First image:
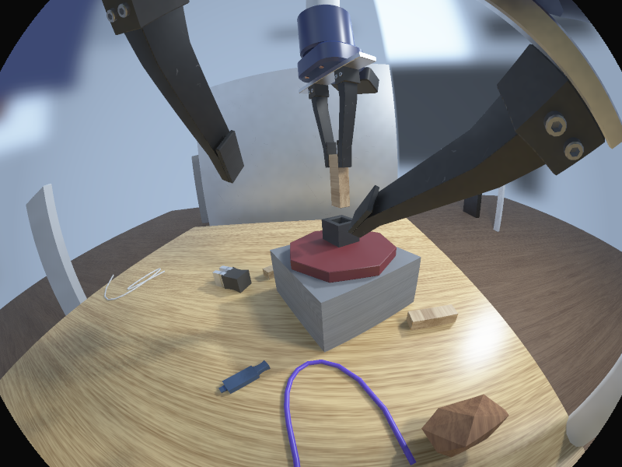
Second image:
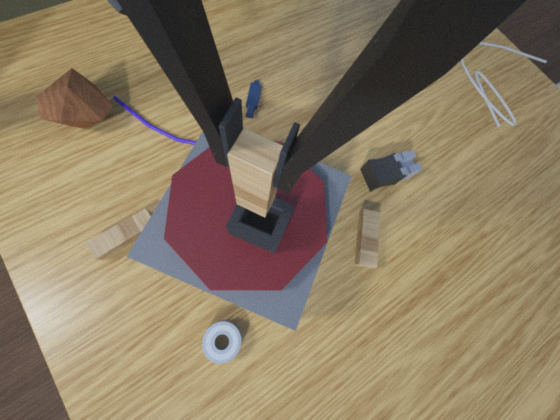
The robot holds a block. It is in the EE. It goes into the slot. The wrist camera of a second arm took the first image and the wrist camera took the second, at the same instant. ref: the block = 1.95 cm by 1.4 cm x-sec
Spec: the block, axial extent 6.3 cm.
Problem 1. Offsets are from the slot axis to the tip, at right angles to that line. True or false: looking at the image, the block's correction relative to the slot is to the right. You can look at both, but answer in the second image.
True
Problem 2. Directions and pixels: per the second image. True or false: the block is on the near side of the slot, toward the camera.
False
